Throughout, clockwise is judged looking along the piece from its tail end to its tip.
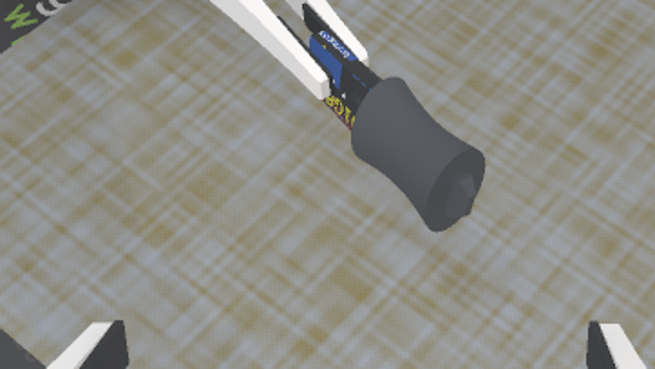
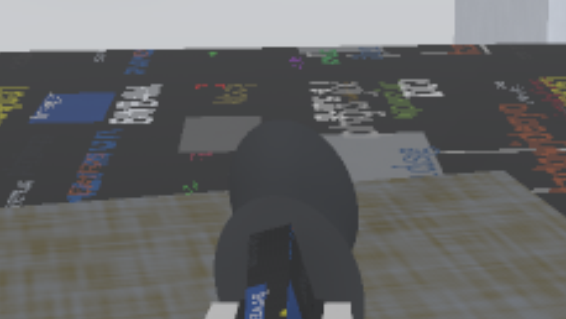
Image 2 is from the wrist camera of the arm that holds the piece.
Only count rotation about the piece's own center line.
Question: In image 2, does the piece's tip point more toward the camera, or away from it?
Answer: away

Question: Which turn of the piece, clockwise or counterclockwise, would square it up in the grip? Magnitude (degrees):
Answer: 15° clockwise
